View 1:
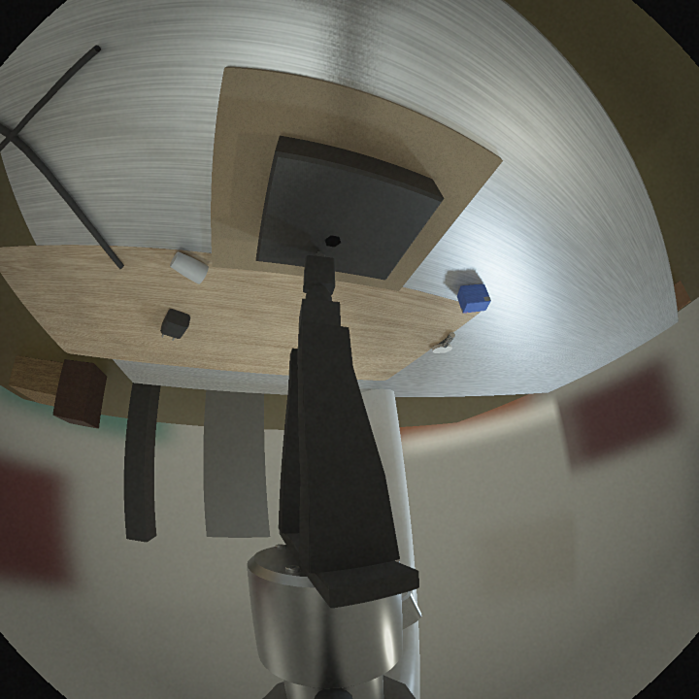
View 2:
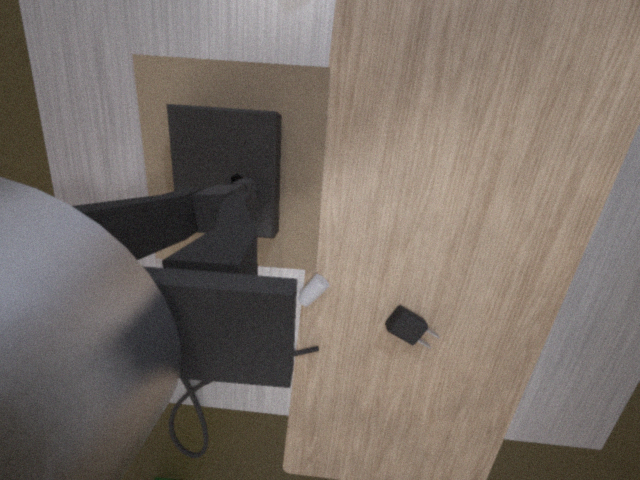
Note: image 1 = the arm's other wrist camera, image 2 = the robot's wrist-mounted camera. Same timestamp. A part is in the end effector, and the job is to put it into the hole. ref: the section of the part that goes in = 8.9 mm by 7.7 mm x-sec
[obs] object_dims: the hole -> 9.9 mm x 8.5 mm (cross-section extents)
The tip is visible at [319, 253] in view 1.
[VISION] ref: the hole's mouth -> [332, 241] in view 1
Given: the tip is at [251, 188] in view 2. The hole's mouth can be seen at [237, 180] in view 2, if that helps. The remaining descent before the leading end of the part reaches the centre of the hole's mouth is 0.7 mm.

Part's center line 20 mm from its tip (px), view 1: [319, 278]
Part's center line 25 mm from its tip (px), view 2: [240, 195]
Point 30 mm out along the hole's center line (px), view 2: [221, 185]
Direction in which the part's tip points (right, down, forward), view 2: [0.04, -0.34, 0.94]
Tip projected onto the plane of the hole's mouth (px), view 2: [251, 188]
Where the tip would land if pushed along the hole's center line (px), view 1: [319, 252]
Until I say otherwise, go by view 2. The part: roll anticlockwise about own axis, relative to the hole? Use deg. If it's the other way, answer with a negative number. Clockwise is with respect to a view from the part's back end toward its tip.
6
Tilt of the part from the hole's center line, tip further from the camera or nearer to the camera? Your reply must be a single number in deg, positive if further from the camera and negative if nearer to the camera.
-1
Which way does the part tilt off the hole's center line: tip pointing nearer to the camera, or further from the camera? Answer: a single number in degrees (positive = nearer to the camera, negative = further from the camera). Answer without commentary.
1
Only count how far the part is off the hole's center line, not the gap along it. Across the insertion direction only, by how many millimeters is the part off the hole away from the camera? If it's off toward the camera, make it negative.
-8 mm
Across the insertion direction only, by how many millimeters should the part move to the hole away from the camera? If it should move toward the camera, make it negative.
+8 mm
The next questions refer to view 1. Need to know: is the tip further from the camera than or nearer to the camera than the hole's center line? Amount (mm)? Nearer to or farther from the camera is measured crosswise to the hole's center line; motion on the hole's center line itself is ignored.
8 mm further
